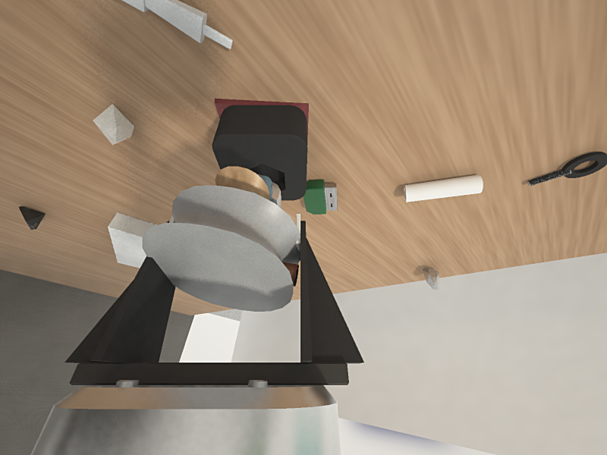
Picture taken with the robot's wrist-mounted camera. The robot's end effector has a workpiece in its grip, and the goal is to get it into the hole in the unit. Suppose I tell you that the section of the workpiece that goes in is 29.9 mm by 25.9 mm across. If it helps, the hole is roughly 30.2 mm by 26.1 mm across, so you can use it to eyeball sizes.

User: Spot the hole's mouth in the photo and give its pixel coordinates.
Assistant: (264, 181)

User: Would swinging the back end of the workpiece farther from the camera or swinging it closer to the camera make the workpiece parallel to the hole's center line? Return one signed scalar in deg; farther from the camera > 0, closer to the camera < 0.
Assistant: 9

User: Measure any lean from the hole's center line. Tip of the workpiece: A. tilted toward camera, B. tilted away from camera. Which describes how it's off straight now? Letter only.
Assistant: B

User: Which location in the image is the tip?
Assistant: (261, 190)

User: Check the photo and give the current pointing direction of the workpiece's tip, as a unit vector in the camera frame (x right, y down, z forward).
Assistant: [0.17, -0.70, 0.69]

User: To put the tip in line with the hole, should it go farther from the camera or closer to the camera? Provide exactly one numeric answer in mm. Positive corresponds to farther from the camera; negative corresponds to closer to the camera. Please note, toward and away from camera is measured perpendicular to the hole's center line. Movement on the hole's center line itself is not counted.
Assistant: 13

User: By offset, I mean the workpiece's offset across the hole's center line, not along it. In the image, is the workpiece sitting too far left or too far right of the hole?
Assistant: Left

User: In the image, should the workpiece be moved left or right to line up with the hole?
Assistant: Right

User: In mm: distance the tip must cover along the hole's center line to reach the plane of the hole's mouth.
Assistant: 20 mm

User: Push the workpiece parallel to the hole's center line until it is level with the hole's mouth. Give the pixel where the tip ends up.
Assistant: (264, 165)

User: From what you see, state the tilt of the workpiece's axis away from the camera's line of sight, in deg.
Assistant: 42 degrees

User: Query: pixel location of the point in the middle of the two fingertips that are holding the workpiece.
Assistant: (240, 224)

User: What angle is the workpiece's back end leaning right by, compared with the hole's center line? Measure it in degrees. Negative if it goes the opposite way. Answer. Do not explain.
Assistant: -12

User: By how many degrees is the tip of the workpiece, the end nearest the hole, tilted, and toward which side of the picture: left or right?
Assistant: 12° to the right

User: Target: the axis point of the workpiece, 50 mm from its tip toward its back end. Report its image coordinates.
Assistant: (225, 266)
